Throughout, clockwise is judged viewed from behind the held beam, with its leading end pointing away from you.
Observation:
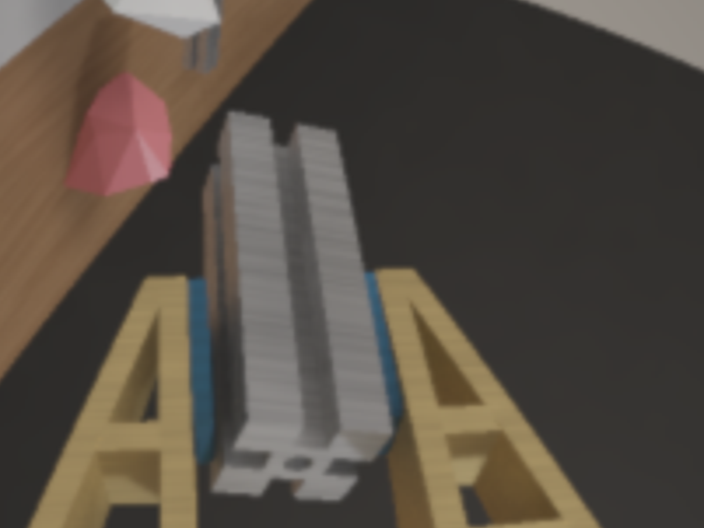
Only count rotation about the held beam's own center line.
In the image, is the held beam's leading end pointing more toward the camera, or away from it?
Away
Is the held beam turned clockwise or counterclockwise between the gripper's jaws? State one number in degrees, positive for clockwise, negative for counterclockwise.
14
